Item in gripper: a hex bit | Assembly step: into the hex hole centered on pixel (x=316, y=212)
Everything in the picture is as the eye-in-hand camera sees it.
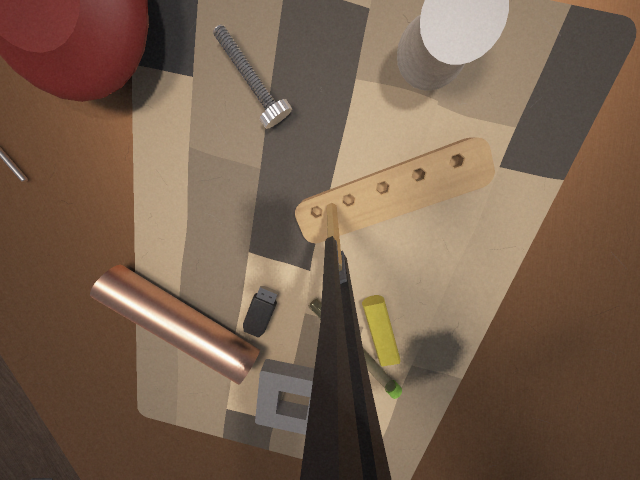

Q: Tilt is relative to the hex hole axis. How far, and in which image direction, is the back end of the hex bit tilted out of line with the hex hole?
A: 6° to the right
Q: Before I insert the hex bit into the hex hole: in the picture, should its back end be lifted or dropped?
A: Lifted
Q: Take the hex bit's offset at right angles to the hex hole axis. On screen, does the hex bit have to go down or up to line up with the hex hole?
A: Down
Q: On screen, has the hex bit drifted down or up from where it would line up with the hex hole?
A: Up
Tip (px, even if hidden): (331,207)
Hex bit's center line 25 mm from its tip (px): (333,230)
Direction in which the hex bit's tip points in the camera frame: [0.00, -0.60, 0.80]
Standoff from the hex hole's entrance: 2.7 mm
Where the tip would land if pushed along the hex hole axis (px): (331,206)
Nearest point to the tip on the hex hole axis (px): (315,213)
